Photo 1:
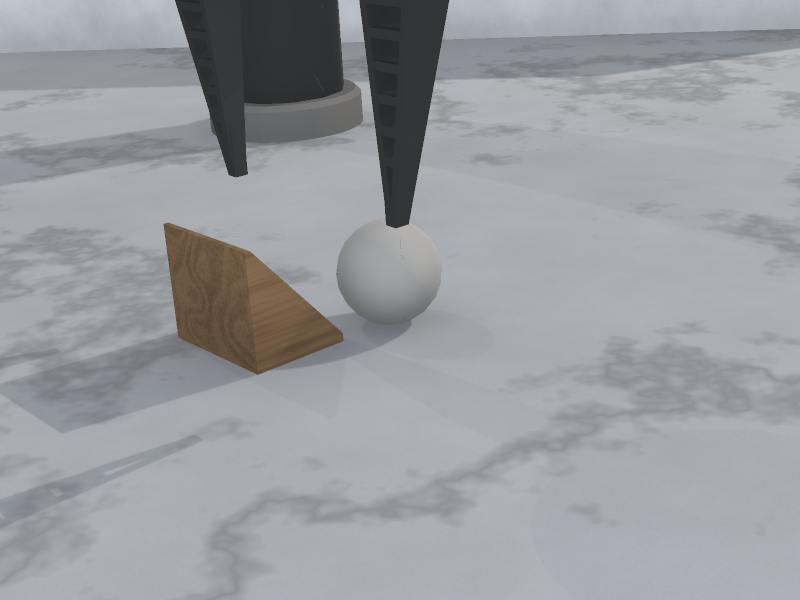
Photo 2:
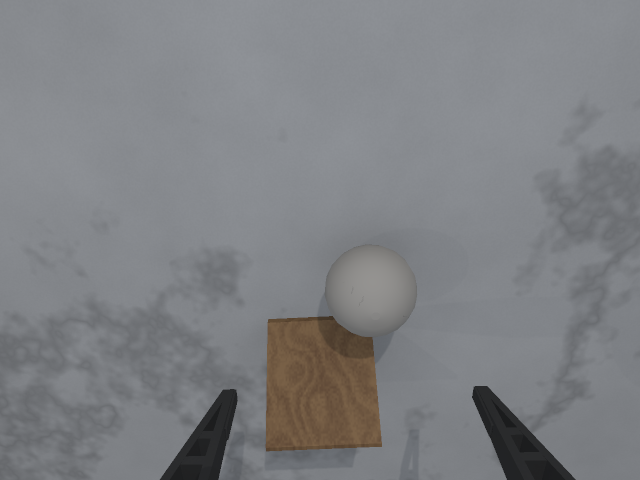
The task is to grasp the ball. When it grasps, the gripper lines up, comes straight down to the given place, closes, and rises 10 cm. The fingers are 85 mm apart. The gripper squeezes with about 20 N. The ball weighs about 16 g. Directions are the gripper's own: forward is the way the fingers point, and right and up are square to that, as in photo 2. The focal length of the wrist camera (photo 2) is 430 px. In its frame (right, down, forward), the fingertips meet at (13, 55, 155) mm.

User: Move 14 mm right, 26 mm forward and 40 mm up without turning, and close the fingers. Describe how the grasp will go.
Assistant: A finger catches its edge, and pushes it aside.

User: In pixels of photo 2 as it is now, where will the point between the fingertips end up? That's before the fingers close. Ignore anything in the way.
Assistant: (386, 260)
